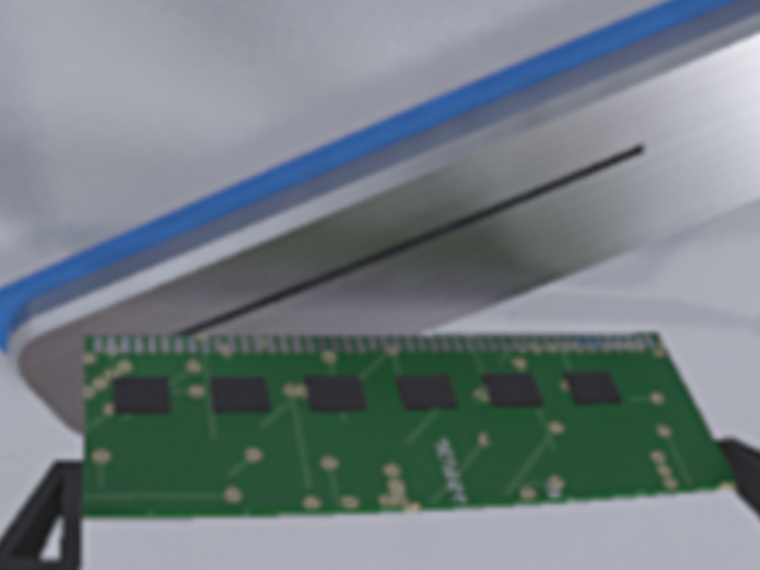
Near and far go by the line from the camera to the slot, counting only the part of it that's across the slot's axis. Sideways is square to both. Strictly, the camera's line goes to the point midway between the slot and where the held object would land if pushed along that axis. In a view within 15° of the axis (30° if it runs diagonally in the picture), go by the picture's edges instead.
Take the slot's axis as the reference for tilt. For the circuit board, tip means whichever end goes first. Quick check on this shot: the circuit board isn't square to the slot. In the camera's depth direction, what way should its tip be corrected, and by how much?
Toward the camera, 1.7°
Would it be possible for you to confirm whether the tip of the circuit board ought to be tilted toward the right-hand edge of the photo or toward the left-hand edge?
It ought to be tilted toward the right-hand edge.
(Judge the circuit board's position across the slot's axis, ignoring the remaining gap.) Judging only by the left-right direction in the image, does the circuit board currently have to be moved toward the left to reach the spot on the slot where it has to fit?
Yes
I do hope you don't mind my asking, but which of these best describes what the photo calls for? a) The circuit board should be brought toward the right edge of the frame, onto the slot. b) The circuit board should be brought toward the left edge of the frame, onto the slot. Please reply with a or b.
b
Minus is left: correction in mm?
-3.5 mm
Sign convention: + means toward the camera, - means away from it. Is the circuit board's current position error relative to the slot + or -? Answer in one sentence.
The error is -.
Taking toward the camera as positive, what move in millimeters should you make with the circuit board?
11.1 mm
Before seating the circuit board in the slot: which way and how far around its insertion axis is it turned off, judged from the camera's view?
clockwise 31.1°
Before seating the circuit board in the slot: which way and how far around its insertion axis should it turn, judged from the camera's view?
counterclockwise 31.1°
